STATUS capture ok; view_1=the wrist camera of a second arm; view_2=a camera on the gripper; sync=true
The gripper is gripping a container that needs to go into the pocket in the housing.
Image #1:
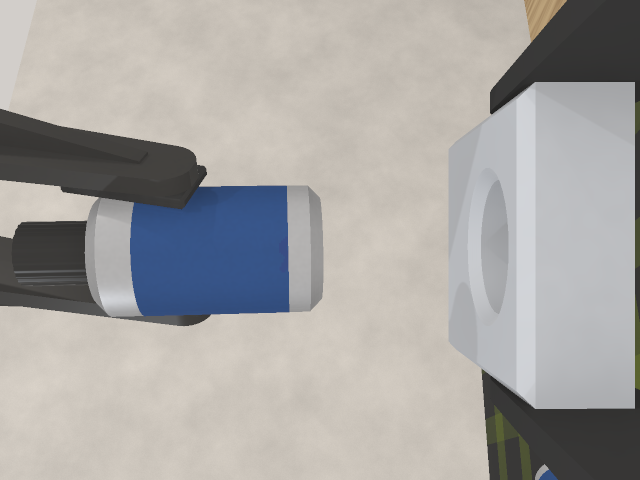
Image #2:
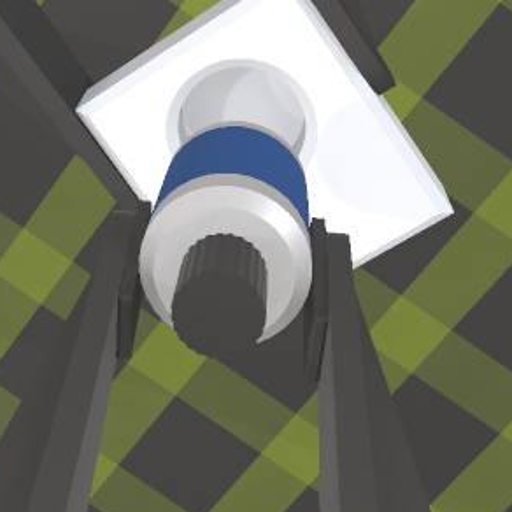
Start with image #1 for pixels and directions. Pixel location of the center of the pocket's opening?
(485, 246)
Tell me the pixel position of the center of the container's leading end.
(320, 248)
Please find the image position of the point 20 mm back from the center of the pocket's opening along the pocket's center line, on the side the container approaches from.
(367, 246)
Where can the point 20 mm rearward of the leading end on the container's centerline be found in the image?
(199, 250)
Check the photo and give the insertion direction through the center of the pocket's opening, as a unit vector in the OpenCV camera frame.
[1.00, 0.00, 0.02]
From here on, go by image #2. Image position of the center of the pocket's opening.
(241, 131)
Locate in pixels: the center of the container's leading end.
(236, 184)
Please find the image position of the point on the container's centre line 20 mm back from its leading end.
(229, 229)
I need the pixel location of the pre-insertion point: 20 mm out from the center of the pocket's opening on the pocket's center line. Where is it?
(237, 170)
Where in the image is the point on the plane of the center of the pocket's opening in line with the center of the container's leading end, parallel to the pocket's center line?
(240, 129)
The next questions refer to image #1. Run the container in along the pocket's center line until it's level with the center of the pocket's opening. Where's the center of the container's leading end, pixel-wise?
(486, 248)
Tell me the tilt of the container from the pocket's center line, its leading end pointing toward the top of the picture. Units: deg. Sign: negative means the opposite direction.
+1.2
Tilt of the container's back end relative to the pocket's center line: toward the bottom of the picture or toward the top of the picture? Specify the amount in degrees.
Down, 1.2°
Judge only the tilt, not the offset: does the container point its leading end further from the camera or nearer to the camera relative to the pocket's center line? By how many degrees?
Further, 2.9°
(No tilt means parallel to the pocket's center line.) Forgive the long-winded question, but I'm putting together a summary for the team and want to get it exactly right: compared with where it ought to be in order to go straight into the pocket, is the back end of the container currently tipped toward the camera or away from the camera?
Toward
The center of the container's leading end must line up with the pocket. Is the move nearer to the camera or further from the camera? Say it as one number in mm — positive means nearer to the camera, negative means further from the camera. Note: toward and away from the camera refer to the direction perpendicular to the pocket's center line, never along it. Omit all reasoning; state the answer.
0
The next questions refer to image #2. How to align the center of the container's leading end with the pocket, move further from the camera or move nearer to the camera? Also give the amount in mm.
0 mm
